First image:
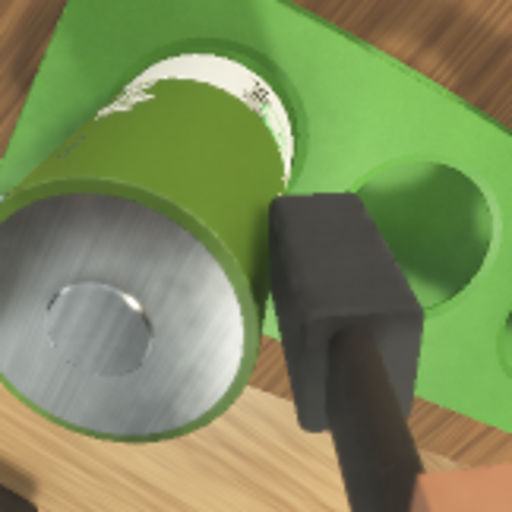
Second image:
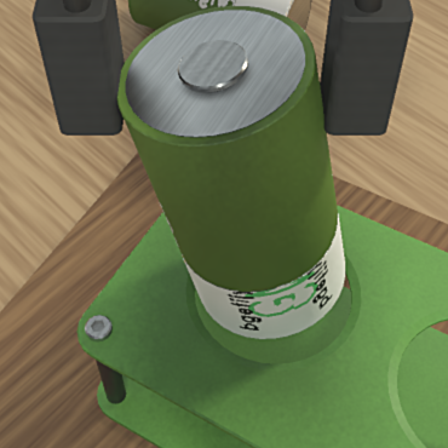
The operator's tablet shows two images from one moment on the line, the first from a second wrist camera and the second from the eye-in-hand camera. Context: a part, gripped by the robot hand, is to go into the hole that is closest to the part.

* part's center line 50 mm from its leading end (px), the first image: (127, 276)
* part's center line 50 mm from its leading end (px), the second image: (226, 115)
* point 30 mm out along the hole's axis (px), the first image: (210, 202)
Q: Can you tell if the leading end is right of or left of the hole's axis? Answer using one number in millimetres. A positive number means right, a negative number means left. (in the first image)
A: -1
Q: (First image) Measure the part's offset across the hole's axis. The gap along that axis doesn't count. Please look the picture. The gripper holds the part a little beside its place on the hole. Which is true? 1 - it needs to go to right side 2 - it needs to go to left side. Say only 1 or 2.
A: 1
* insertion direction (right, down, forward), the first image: [-0.01, -0.48, 0.88]
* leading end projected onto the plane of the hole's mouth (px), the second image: (269, 284)
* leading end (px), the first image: (200, 143)
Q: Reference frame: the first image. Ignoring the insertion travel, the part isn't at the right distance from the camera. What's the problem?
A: It's too close to the camera.
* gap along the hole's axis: 5 mm
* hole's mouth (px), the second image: (273, 289)
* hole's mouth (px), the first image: (204, 140)
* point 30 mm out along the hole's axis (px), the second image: (280, 209)
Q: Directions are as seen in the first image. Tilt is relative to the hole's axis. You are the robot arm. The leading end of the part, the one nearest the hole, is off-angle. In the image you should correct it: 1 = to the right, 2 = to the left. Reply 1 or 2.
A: 2
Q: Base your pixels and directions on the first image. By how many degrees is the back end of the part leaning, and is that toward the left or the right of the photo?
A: 11°, toward the left.
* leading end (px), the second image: (270, 272)
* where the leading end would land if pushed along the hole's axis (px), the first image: (199, 135)
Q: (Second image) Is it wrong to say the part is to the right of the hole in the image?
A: Yes
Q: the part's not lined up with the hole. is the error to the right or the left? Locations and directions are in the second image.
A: to the left
